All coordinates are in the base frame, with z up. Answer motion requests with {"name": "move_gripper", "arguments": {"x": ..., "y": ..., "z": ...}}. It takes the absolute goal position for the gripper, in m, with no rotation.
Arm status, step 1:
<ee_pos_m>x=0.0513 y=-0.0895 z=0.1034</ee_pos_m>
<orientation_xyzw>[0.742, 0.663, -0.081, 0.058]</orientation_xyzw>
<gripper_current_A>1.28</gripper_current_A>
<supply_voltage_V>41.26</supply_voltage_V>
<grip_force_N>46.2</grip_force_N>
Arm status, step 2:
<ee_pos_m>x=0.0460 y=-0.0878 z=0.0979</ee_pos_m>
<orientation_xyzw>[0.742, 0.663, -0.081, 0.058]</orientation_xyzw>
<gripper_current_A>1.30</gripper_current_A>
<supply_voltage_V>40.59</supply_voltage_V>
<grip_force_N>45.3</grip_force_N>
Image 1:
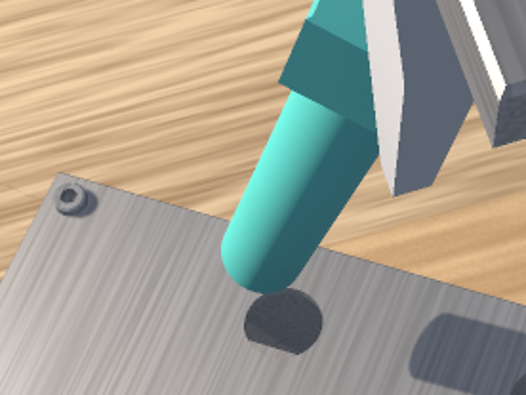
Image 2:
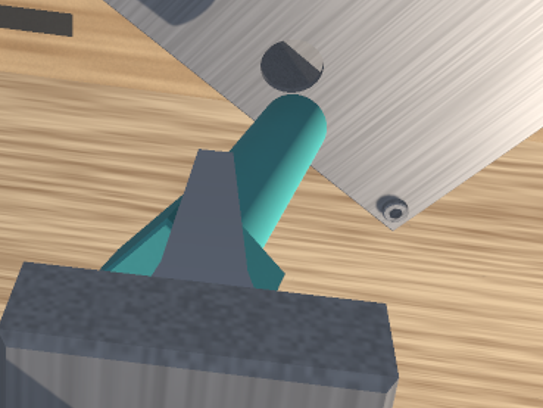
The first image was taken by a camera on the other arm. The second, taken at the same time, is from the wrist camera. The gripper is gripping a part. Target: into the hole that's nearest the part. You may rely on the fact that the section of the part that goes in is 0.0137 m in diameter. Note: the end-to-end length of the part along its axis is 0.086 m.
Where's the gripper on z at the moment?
0.0979

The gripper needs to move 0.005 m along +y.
{"name": "move_gripper", "arguments": {"x": 0.0460, "y": -0.0828, "z": 0.0979}}

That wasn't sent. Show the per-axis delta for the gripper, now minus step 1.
x=-0.0053 y=0.0017 z=-0.0055
